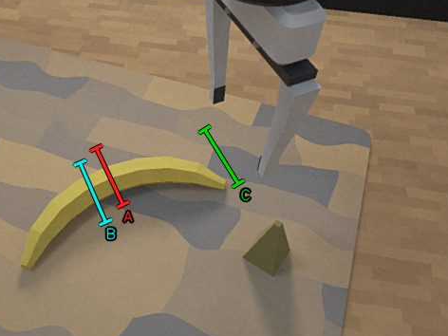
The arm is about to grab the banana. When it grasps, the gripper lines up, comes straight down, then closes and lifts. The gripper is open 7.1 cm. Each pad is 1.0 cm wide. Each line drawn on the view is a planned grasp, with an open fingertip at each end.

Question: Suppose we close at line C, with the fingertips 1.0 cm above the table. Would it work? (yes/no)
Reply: no
